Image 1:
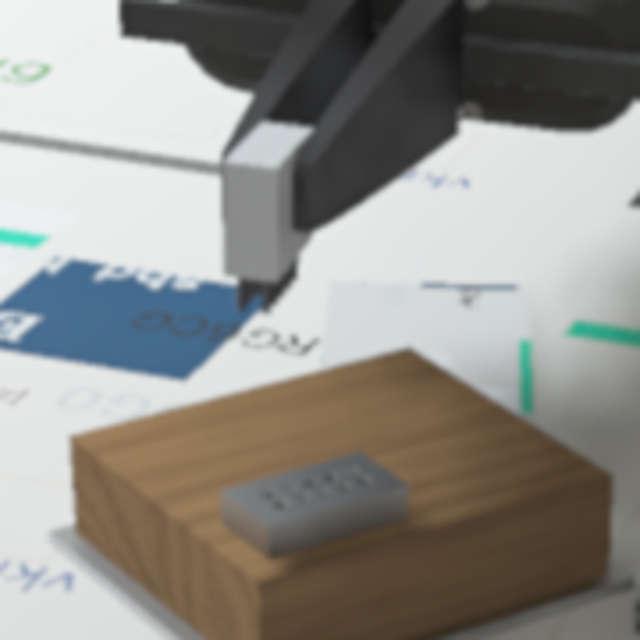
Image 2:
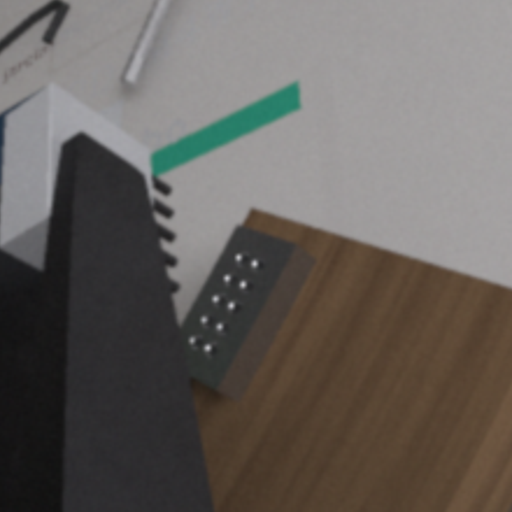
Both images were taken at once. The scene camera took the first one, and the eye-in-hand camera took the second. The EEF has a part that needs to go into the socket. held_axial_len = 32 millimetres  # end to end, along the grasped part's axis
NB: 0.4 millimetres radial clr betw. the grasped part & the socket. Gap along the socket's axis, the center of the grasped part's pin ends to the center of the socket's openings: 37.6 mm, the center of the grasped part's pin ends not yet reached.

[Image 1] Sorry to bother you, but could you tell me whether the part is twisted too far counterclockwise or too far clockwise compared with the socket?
Counterclockwise

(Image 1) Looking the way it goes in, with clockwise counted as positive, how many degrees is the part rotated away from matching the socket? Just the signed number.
-42.1
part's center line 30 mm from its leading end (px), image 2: (33, 166)
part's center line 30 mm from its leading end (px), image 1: (268, 153)
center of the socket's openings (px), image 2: (227, 303)
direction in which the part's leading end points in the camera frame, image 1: [-0.07, 0.86, 0.50]
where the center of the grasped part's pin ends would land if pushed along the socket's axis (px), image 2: (280, 325)
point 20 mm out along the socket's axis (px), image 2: (168, 264)
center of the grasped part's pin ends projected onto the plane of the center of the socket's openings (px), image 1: (273, 459)
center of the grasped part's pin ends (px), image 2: (160, 244)
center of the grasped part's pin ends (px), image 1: (268, 294)

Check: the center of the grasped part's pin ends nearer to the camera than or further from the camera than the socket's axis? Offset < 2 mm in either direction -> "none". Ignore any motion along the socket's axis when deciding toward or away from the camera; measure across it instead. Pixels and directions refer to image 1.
further

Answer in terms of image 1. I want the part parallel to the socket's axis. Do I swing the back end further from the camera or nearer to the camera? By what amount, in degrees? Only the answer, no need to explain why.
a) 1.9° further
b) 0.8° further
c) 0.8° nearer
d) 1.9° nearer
d

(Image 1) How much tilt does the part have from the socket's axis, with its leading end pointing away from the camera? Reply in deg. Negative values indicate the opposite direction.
-1.9
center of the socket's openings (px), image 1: (315, 487)
